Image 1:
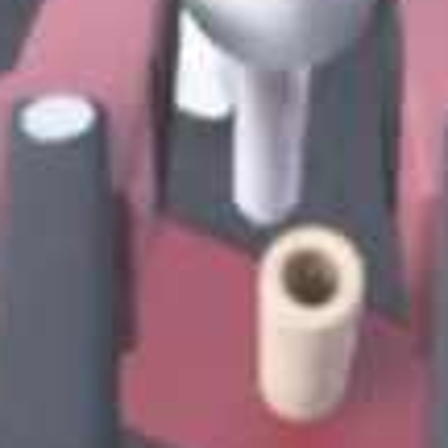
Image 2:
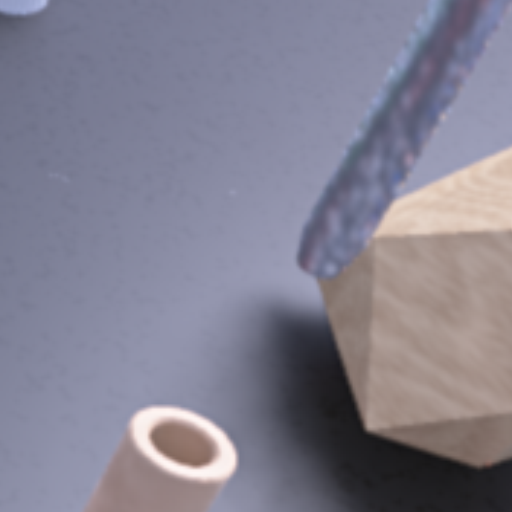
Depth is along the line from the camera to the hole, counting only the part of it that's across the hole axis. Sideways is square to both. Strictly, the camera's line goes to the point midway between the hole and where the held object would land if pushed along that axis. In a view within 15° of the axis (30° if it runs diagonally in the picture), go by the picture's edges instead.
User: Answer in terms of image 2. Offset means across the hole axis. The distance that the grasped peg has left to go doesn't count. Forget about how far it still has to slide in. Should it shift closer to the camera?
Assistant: Yes
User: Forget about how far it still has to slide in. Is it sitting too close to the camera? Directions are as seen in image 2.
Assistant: No
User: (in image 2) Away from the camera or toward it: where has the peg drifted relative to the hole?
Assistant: Away from it
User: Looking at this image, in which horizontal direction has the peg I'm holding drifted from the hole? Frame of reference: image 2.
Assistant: To the right.
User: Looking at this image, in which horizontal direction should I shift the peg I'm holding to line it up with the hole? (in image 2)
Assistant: To the left.
